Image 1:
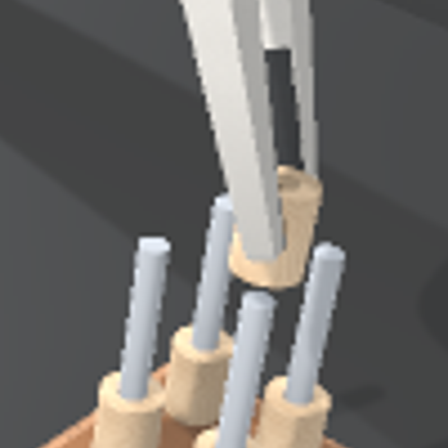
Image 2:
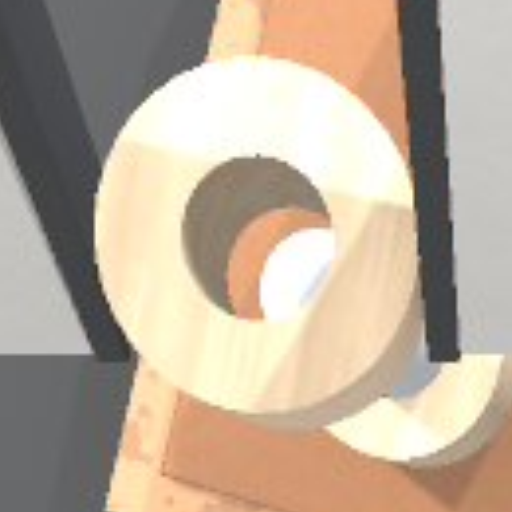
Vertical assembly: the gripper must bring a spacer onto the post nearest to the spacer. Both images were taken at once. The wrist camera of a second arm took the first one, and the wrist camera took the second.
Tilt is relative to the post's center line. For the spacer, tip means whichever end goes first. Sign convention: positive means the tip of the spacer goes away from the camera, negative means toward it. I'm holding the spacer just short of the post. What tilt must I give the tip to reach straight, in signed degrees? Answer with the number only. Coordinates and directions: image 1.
3.7
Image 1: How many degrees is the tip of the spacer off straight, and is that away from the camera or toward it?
3.7°, toward the camera
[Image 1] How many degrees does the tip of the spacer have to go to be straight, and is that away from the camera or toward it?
3.7°, away from the camera
